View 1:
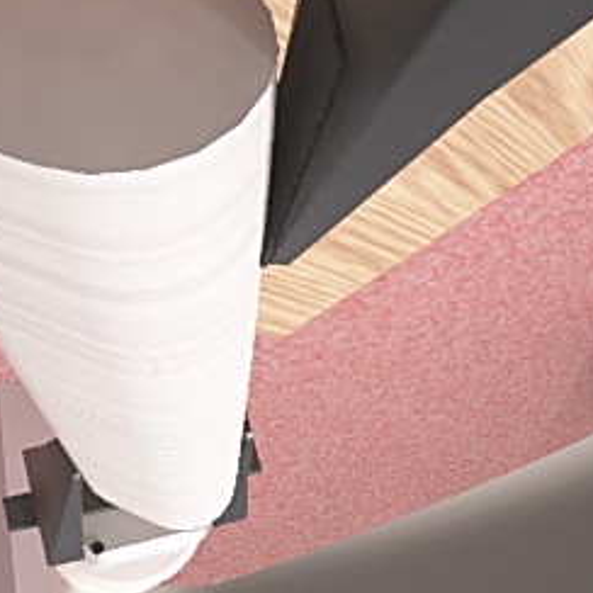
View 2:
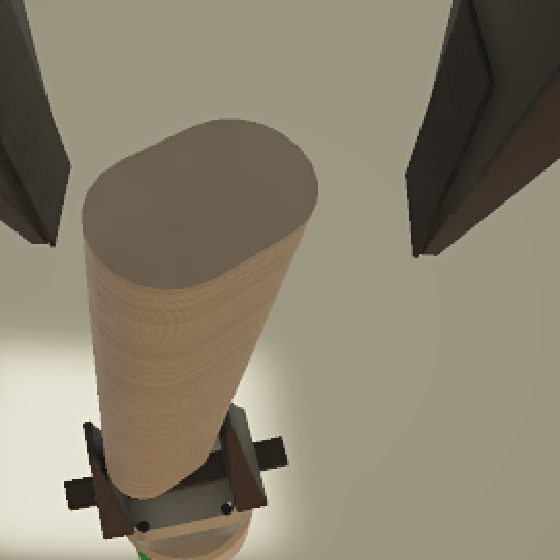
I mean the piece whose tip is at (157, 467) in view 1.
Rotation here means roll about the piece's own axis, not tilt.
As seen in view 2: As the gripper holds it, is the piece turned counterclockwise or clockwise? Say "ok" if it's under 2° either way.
Counterclockwise

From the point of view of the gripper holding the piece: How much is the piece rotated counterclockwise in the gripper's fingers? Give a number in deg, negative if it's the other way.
-25

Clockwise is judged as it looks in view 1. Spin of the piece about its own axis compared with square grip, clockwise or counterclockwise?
Clockwise

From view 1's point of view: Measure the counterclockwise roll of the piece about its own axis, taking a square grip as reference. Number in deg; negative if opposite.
-25
